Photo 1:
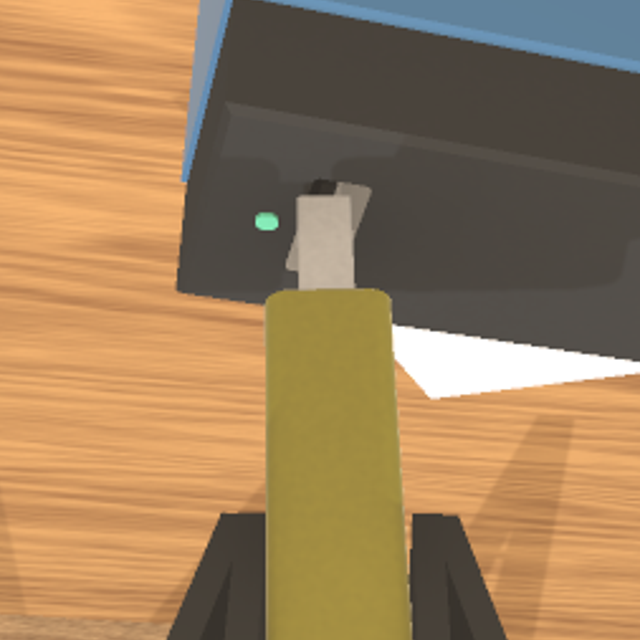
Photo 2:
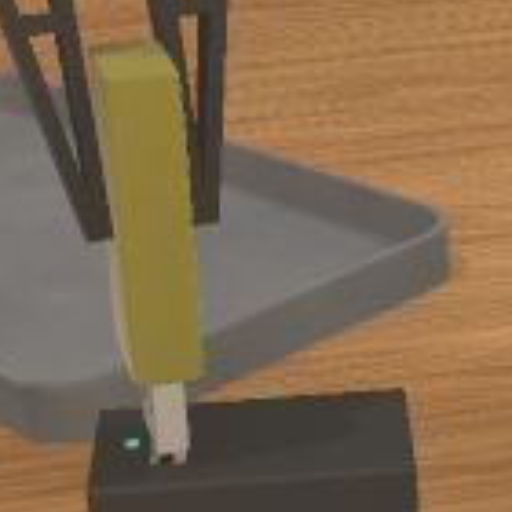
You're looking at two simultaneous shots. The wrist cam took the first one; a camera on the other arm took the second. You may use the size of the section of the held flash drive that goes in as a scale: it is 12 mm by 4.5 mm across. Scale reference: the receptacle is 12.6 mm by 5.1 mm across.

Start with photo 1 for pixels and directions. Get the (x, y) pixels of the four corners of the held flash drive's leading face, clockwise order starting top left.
[297, 194], [350, 193], [348, 282], [298, 283]
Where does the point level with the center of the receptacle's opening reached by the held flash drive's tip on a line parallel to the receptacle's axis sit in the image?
[324, 229]
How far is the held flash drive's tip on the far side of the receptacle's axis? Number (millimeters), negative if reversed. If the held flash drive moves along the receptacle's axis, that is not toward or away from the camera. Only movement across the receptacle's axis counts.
0.0
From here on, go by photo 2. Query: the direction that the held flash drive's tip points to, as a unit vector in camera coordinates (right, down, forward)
[0.00, 0.81, 0.59]
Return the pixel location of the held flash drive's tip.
[166, 435]
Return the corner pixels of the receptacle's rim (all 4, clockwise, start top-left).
[154, 423], [188, 421], [185, 462], [150, 464]
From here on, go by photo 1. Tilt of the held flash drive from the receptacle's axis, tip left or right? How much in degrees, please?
left, 3 deg
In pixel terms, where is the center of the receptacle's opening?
[327, 229]
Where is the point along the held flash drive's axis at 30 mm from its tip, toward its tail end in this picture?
[333, 543]
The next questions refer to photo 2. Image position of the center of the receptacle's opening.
[169, 442]
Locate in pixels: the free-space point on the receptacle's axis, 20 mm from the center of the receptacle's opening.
[151, 314]
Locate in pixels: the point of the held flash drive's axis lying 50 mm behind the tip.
[134, 85]
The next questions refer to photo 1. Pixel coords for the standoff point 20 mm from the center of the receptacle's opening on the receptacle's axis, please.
[322, 420]
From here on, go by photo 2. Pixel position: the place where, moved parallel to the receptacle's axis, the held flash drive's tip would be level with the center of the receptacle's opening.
[167, 442]
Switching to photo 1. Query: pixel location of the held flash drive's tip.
[323, 239]
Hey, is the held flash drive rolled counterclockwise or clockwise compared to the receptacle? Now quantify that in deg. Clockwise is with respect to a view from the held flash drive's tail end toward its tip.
counterclockwise, 13 deg
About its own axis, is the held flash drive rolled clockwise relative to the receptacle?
no
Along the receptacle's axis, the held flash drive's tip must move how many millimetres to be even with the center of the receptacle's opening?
1.2 mm
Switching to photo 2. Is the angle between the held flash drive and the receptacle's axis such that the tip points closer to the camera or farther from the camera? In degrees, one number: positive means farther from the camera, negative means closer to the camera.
0
